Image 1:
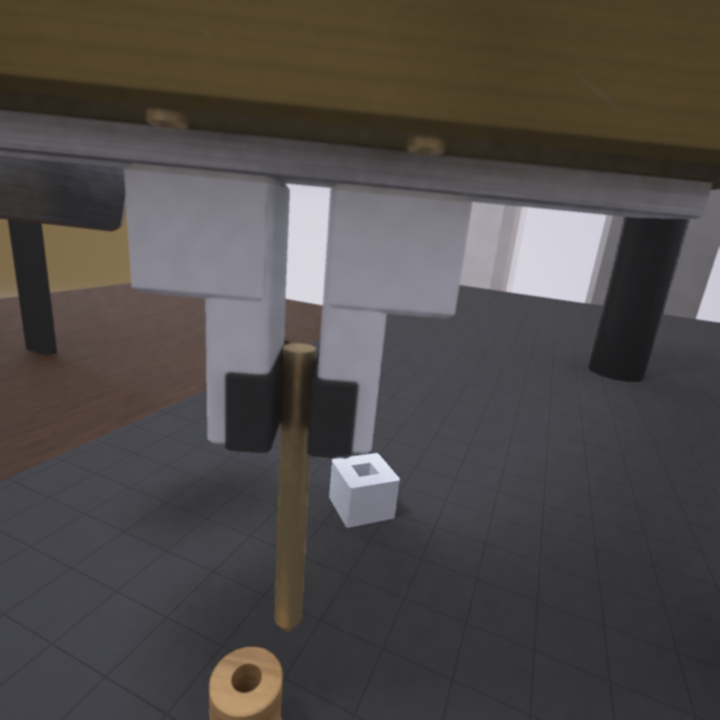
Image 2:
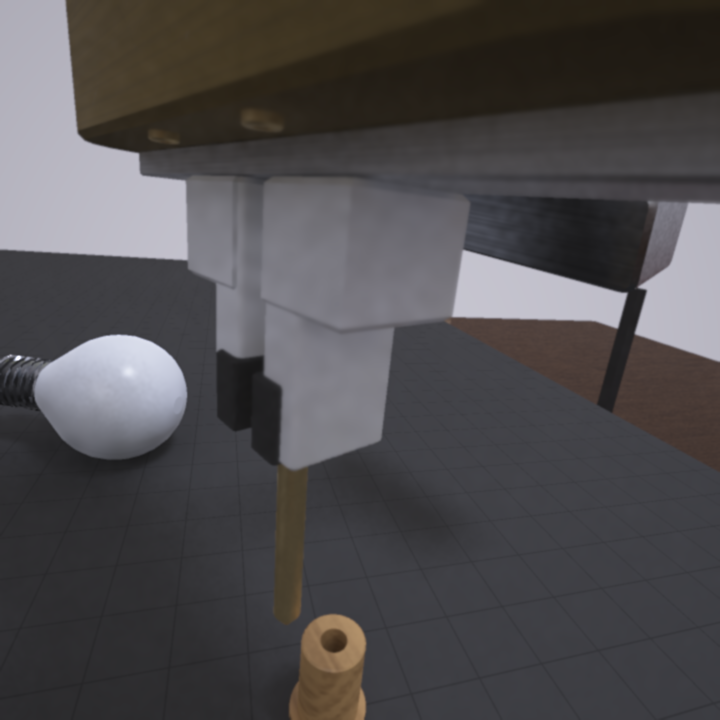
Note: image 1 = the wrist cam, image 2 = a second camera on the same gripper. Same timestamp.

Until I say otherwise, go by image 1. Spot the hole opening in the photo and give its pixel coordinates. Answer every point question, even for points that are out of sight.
(246, 677)
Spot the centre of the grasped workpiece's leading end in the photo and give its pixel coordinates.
(287, 629)
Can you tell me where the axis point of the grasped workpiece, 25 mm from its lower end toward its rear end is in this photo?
(291, 542)
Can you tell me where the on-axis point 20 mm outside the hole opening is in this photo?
(248, 608)
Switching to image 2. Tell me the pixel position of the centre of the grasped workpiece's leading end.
(286, 622)
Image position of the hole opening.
(334, 640)
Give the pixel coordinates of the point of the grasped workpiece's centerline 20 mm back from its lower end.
(289, 557)
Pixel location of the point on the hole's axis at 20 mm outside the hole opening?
(340, 575)
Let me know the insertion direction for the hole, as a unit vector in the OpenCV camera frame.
[-0.09, 0.95, 0.31]
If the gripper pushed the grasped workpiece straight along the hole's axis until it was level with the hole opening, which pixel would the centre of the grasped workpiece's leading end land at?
(285, 636)
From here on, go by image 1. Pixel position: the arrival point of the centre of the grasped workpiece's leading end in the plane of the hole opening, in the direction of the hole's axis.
(287, 643)
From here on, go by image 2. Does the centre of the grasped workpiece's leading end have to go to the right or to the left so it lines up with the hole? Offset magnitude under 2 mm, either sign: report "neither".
Right
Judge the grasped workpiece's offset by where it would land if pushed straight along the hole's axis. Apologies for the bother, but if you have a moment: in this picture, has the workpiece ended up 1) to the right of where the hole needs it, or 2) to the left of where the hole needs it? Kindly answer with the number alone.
2
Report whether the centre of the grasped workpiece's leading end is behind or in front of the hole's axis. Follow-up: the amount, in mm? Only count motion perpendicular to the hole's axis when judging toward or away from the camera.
0.6 mm behind
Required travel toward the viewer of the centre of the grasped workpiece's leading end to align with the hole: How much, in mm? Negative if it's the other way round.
0.6
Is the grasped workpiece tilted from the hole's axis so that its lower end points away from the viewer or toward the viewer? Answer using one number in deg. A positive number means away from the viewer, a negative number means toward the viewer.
1
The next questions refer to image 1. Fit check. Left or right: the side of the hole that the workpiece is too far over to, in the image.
Right
